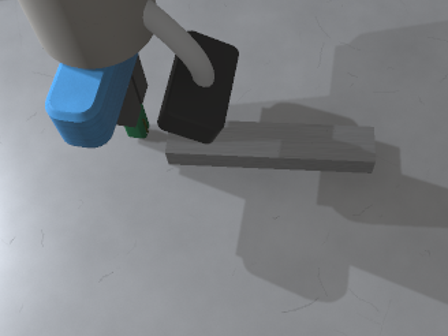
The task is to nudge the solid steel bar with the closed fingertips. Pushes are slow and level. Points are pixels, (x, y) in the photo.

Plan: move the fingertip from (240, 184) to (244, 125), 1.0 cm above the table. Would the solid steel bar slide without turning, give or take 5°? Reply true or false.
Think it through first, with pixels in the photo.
In the photo, it goes mostly up.
The center of mass is at (270, 145).
The push's line passes left of the center of mass.
Pushing up, left of the center of mass, turns it clockwise.
Answer: false
